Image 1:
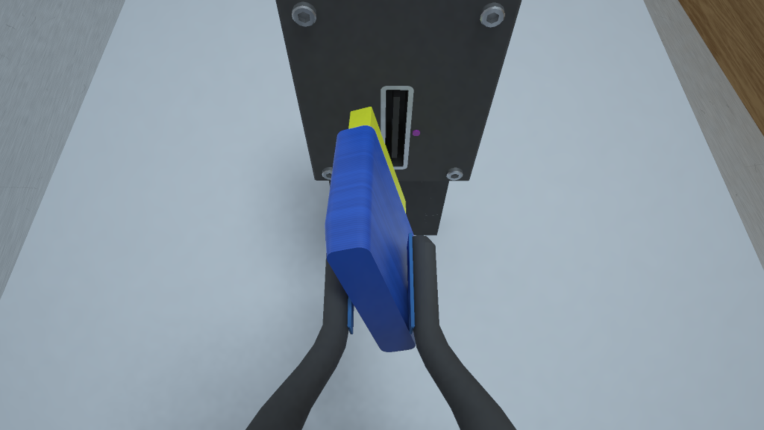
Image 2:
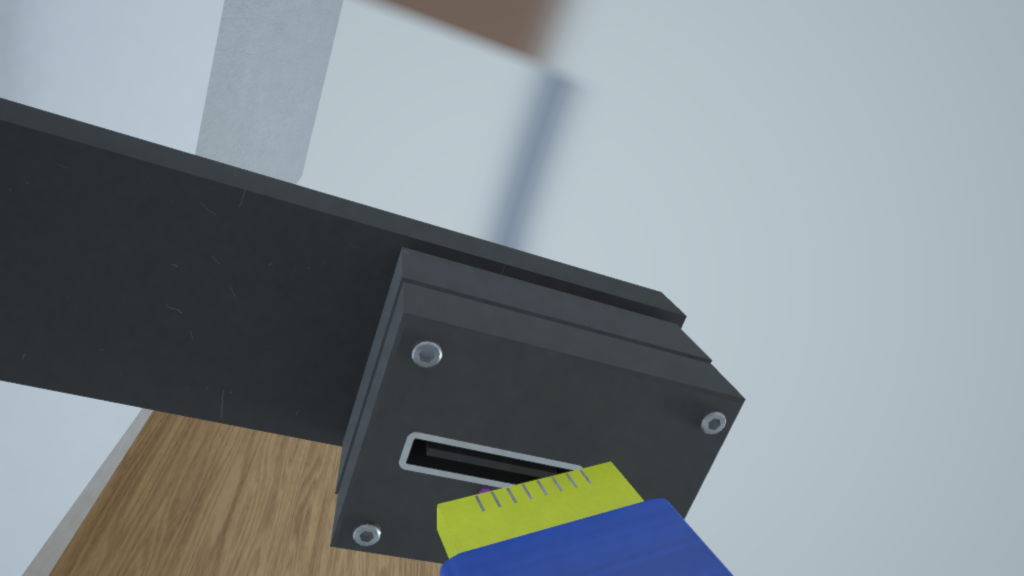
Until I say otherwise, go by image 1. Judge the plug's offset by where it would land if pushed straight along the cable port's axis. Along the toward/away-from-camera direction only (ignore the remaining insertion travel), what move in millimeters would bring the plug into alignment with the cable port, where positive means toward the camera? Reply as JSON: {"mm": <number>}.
{"mm": -3.0}
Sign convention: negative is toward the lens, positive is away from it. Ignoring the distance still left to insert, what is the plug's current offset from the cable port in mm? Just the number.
-3.0
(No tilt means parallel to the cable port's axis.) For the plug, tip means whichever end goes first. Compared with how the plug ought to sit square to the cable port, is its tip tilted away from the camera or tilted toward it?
Away from the camera
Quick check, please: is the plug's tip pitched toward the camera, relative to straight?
No
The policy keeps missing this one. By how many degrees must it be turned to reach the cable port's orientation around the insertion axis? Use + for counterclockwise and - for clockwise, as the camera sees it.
-17°
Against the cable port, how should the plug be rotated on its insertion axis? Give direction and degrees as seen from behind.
Clockwise 17°
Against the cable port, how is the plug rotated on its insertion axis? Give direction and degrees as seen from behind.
Anticlockwise 17°
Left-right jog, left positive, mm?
-3.9 mm
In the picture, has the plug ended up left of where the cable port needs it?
Yes
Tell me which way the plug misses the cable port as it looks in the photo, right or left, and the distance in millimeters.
Left, 3.9 millimeters
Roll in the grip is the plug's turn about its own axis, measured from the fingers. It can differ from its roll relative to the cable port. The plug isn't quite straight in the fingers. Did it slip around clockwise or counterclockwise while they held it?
It slipped around counterclockwise, 17 degrees.
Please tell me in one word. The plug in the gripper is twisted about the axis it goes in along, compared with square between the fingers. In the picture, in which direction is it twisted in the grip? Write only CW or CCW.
CCW
